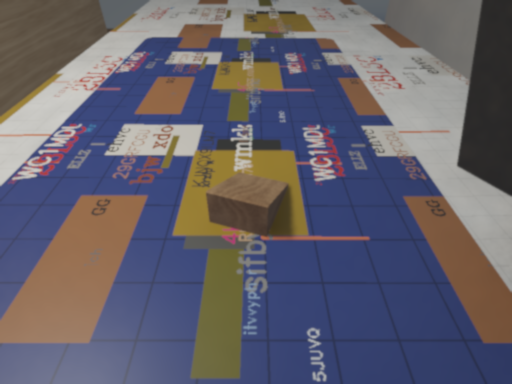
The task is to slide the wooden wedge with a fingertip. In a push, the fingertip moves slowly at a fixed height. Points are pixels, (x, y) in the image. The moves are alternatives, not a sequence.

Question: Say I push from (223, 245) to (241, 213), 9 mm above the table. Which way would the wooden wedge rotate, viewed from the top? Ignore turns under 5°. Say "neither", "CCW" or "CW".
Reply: neither

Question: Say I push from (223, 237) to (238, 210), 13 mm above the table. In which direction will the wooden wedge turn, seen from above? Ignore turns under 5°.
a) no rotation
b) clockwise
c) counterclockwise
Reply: a

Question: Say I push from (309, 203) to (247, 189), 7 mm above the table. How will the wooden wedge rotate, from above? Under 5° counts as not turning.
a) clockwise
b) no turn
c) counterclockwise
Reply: c

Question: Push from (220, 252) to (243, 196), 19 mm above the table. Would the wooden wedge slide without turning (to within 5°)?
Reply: Yes.

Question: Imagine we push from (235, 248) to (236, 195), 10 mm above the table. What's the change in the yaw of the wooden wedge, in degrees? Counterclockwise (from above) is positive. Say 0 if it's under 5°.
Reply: -22

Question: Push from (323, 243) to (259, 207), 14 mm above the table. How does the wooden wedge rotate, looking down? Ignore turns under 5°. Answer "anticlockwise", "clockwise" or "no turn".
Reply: clockwise
